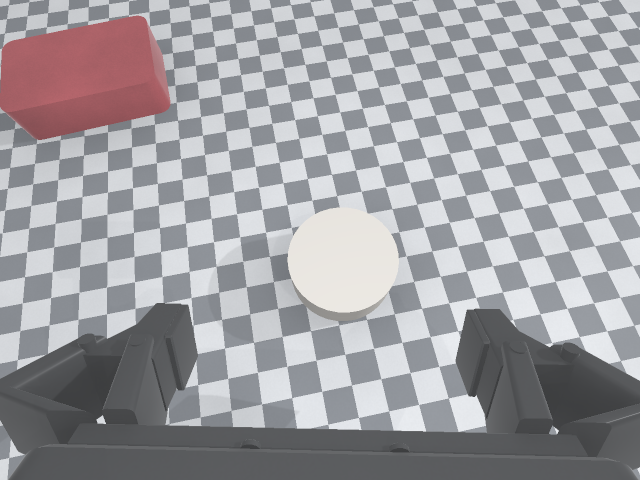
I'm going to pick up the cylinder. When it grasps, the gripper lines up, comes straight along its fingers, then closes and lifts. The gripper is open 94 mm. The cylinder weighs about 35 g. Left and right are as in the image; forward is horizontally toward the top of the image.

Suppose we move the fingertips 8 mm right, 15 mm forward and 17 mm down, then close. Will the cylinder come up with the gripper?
No.
